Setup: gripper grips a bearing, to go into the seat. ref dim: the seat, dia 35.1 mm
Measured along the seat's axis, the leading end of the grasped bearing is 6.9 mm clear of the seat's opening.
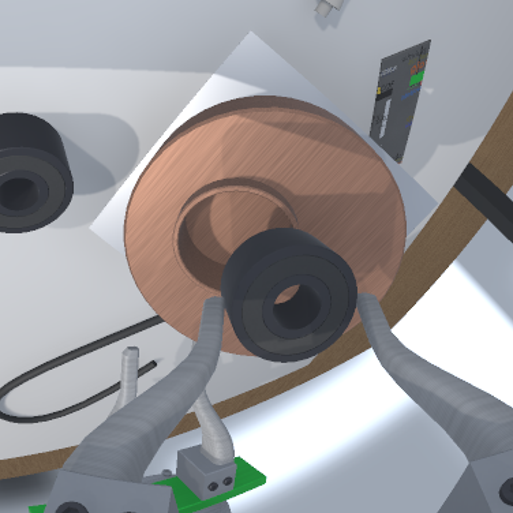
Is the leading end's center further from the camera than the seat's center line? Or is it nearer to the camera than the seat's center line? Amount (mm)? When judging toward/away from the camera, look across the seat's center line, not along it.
further, 9.3 mm
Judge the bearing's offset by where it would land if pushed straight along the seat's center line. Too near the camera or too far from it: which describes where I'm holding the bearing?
Too far from it.
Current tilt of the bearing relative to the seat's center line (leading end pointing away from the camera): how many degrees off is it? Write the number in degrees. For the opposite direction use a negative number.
+10.5
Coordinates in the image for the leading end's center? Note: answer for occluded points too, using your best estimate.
(278, 283)
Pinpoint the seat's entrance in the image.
(236, 246)
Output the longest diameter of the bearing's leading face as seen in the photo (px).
117 px
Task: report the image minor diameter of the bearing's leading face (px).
101 px
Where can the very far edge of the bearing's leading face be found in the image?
(281, 333)
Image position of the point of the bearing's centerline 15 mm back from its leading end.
(295, 304)
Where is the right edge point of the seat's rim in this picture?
(295, 244)
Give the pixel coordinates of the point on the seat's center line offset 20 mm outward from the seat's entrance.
(234, 283)
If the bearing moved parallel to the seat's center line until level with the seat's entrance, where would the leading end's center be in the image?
(277, 271)
